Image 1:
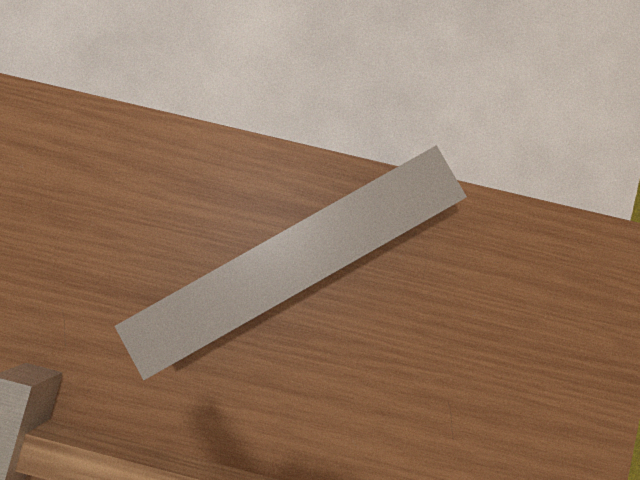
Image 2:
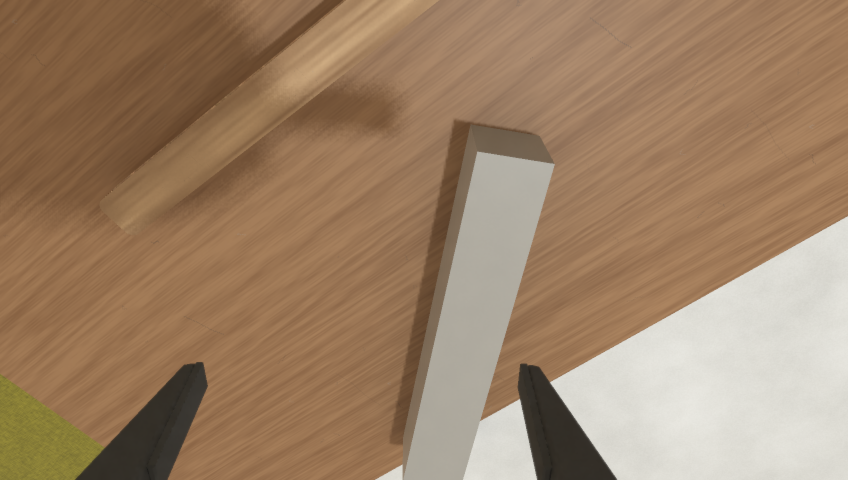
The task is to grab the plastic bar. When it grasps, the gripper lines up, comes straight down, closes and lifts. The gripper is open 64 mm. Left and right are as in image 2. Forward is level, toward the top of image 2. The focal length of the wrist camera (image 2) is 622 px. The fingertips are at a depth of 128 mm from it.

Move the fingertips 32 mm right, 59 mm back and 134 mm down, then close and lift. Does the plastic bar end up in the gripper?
Yes.

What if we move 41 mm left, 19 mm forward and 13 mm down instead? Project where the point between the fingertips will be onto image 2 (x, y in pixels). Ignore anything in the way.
(166, 266)

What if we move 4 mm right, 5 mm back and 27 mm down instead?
(386, 317)
